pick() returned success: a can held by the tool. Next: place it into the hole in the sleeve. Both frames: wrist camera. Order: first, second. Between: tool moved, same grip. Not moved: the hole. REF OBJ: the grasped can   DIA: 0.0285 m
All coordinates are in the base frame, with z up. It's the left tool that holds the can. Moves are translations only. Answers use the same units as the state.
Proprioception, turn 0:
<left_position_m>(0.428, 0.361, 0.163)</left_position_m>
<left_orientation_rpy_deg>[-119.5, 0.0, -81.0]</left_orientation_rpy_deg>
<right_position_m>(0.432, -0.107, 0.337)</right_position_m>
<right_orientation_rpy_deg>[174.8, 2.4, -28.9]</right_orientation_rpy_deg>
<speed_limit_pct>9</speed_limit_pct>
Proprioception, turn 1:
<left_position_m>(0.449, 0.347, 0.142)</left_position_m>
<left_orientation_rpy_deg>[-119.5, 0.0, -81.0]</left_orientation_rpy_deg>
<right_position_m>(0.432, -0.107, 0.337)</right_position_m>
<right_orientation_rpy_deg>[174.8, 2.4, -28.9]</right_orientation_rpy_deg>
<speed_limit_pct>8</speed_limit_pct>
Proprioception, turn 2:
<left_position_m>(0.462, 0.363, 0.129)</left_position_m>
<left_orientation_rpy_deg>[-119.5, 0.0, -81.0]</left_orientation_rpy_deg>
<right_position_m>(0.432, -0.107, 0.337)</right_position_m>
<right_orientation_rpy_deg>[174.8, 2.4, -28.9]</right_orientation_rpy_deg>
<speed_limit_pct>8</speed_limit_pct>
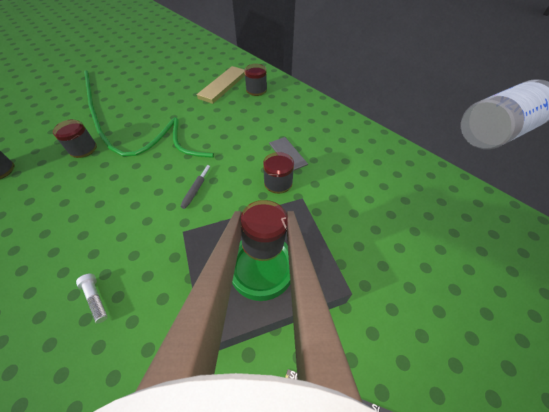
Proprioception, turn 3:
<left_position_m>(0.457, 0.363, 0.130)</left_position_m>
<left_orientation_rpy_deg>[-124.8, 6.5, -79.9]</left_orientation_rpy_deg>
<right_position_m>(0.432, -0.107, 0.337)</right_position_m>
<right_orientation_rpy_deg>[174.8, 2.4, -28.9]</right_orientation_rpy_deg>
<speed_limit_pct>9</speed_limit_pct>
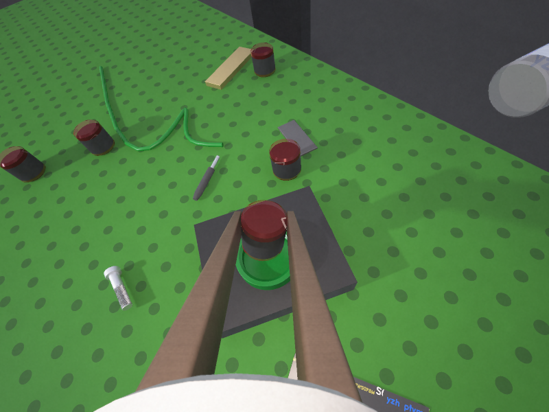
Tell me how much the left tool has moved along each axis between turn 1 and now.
(0.008, 0.016, -0.012)
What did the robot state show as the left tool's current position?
(0.457, 0.363, 0.130)
